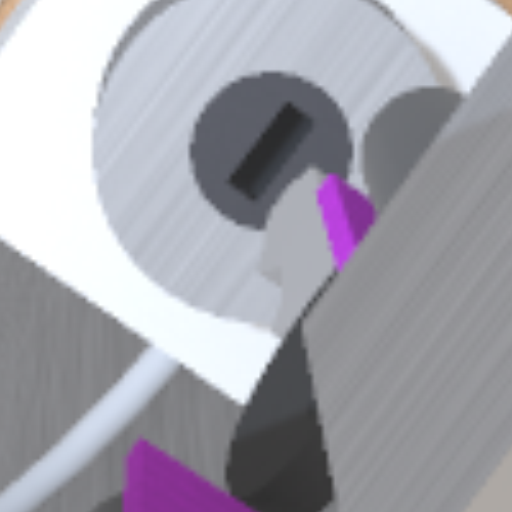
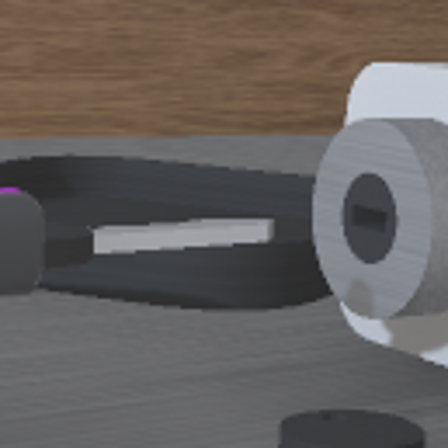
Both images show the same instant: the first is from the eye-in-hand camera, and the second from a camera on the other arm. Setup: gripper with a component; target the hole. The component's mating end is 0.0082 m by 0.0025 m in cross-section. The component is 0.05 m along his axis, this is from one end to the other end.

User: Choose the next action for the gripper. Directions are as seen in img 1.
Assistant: Move the component 0.6 mm left. Then slide it straight in.
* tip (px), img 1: [291, 208]
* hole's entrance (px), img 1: [271, 152]
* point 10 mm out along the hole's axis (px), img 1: [277, 178]
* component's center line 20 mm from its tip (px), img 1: [313, 279]
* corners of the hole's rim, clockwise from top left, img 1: [287, 100], [316, 122], [256, 202], [226, 181]
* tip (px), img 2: [268, 228]
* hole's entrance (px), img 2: [369, 218]
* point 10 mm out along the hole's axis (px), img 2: [316, 220]
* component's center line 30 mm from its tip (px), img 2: [85, 240]
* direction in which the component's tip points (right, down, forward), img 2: [0.79, 0.01, 0.61]
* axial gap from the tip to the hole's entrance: 18.5 mm
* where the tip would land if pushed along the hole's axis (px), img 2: [369, 223]
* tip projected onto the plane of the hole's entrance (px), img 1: [278, 156]
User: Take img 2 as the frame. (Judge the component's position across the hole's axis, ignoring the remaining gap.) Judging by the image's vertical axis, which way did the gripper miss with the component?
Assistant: Down
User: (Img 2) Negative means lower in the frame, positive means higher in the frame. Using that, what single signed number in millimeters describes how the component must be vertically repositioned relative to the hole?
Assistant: +0.8 mm
